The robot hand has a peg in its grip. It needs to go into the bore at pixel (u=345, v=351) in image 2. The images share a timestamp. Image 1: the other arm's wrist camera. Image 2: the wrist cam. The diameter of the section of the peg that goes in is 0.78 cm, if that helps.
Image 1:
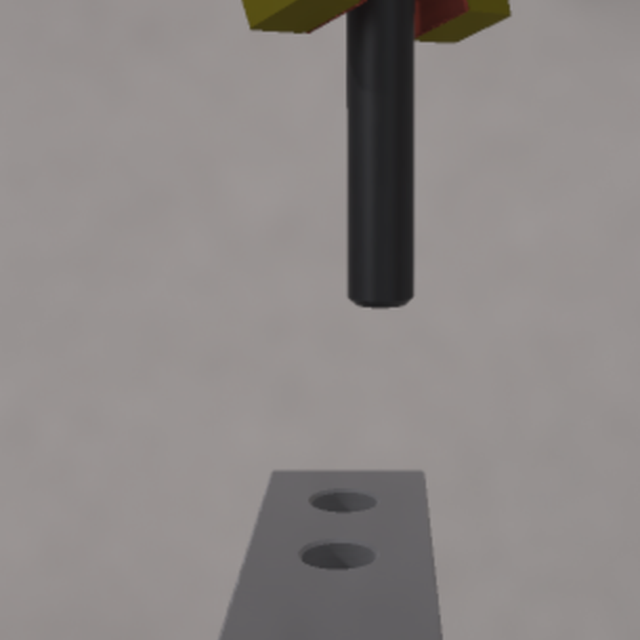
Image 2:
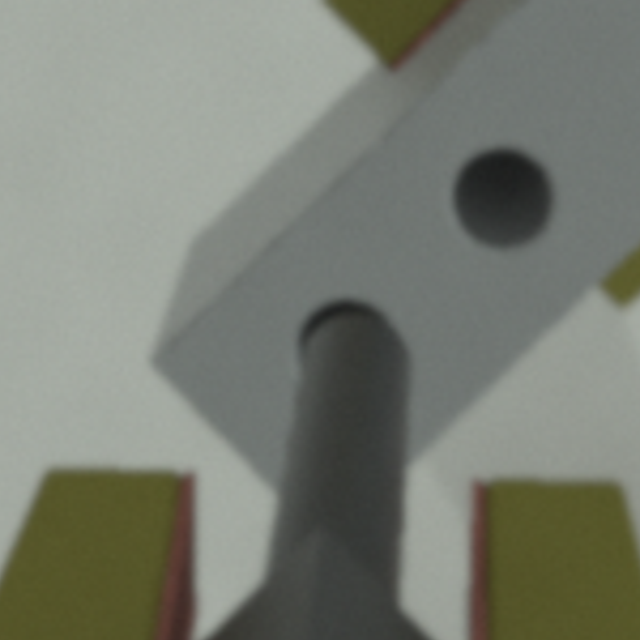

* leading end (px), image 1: (380, 303)
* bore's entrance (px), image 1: (344, 499)
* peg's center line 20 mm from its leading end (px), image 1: (380, 132)
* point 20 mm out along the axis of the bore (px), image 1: (343, 344)
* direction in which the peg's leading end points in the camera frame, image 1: [0.00, 0.99, 0.12]
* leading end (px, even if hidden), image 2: (356, 364)
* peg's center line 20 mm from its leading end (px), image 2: (343, 479)
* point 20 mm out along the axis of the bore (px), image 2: (334, 446)
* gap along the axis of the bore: 26.3 mm
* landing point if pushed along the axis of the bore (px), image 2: (368, 250)
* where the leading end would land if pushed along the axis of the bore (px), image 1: (380, 519)
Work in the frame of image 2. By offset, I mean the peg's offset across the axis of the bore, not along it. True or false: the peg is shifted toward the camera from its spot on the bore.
True
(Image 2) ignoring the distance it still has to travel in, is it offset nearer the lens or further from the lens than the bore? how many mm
nearer the lens, 8.4 mm
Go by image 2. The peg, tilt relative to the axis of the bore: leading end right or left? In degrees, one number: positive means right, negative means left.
0
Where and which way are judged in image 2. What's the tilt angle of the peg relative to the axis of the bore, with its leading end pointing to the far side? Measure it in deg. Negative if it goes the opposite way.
0
